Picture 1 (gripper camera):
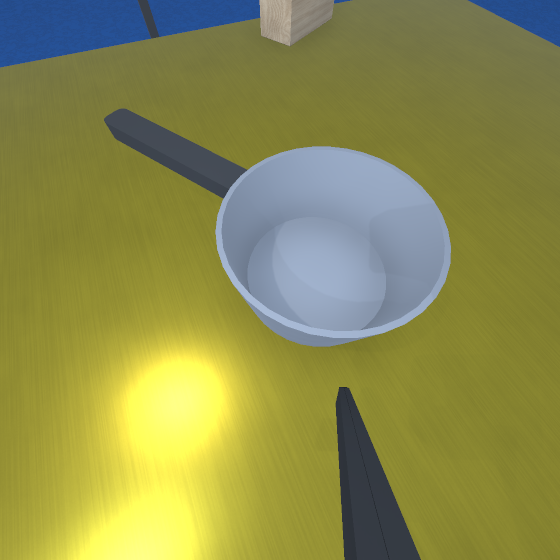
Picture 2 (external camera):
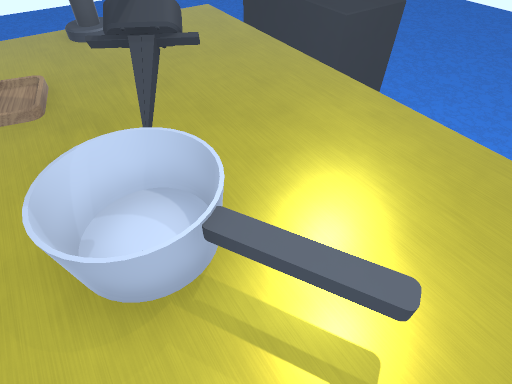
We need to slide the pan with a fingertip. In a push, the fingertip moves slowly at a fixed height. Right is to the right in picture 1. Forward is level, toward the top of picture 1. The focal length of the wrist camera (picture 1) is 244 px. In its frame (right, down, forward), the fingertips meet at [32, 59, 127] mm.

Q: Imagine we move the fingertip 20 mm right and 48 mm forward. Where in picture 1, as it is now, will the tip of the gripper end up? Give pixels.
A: [366, 305]

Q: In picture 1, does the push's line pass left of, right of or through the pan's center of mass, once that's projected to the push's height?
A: Right of it

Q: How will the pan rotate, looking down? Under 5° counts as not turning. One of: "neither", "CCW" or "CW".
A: CCW

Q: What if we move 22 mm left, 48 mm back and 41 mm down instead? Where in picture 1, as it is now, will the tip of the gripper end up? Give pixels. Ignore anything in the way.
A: [295, 485]

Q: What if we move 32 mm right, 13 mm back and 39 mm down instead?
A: [378, 417]
